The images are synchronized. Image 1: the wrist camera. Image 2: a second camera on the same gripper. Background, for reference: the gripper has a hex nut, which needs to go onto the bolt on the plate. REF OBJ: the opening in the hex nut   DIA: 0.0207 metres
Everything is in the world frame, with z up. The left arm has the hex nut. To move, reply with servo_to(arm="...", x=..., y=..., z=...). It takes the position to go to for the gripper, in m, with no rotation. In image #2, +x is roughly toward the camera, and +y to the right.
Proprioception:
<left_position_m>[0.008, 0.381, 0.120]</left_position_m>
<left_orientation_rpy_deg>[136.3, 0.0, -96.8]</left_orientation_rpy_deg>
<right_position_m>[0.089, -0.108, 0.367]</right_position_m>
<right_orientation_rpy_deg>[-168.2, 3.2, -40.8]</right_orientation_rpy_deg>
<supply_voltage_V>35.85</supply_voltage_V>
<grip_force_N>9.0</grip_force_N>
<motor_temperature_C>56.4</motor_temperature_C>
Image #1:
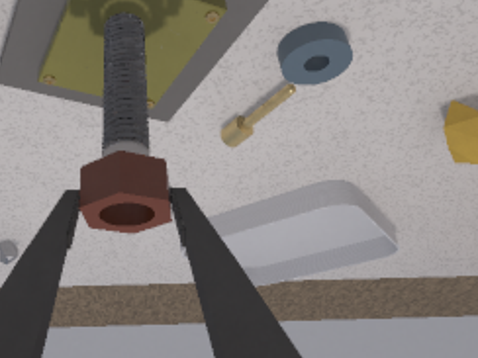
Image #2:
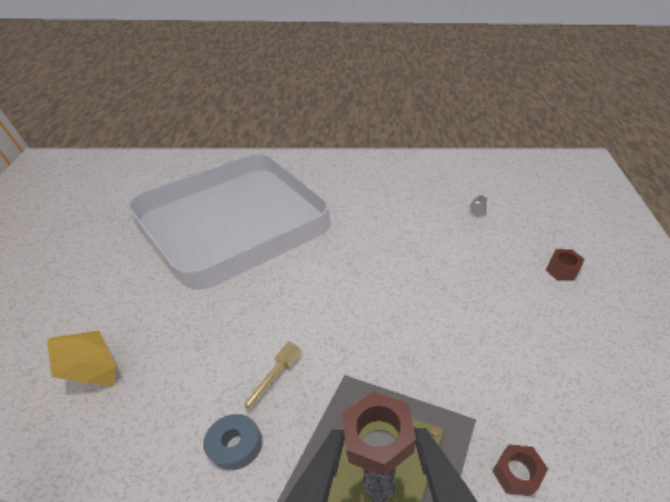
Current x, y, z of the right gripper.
[0.089, -0.108, 0.367]
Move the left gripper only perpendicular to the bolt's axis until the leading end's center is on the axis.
servo_to(arm="left", x=0.008, y=0.381, z=0.120)
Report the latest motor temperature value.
56.4 C
